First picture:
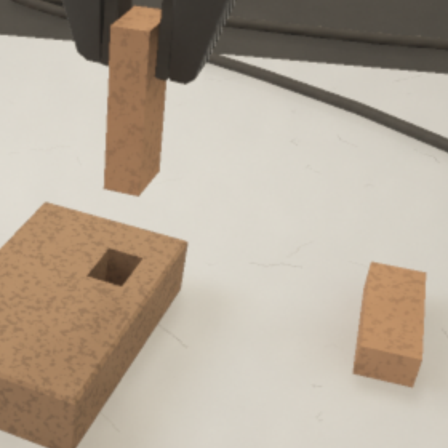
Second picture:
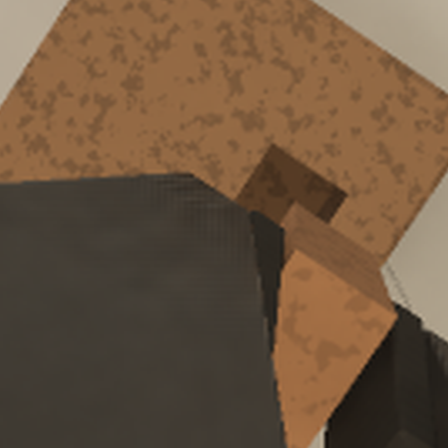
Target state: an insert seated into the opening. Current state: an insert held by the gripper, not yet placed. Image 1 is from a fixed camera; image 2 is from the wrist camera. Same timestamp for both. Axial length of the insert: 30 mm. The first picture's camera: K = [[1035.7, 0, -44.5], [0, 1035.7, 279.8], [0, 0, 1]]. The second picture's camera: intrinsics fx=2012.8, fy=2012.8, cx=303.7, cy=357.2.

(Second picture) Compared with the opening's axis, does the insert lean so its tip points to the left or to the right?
right

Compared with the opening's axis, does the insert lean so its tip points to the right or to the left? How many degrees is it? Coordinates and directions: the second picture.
right, 2.3°

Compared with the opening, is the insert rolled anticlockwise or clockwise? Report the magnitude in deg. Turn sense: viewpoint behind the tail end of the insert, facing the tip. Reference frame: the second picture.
0.0°

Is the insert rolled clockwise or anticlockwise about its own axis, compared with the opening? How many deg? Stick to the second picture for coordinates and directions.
0.0°

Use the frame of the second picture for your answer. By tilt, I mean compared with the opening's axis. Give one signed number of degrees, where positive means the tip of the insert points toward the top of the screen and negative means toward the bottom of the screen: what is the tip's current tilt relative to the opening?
-1.8

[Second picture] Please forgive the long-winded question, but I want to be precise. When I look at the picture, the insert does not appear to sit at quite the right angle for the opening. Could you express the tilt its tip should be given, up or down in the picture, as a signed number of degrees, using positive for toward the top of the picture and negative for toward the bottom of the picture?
+1.8°

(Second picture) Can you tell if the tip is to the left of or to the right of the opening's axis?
right

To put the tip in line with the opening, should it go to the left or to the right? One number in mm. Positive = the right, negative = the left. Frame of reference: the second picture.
-0.8

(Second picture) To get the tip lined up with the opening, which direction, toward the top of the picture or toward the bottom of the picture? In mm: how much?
up, 1.9 mm
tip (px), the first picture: (131, 180)
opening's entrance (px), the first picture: (115, 266)
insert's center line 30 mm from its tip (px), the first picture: (141, 18)
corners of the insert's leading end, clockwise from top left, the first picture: (125, 164), (159, 171), (138, 196), (103, 189)
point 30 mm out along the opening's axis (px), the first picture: (130, 126)
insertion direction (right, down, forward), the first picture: [0.00, 0.82, 0.57]
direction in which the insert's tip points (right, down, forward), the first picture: [0.04, 0.84, 0.55]
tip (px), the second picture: (291, 292)
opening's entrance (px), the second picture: (271, 228)
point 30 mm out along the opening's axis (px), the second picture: (286, 288)
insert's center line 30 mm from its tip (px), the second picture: (292, 363)
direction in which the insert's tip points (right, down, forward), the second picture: [-0.01, -0.16, 0.99]
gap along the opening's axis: 20.2 mm
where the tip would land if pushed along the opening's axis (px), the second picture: (280, 251)
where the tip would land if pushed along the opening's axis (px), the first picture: (121, 272)
